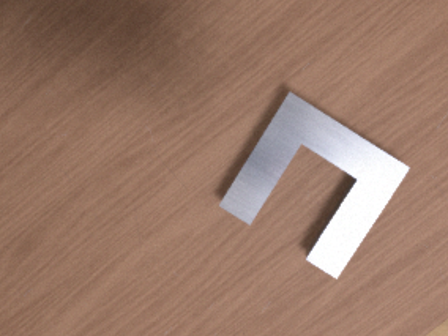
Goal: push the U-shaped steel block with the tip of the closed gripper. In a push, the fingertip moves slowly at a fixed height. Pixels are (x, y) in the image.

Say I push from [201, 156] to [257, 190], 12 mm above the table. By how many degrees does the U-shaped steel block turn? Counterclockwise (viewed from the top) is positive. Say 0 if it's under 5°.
12

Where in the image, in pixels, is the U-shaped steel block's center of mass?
[318, 177]
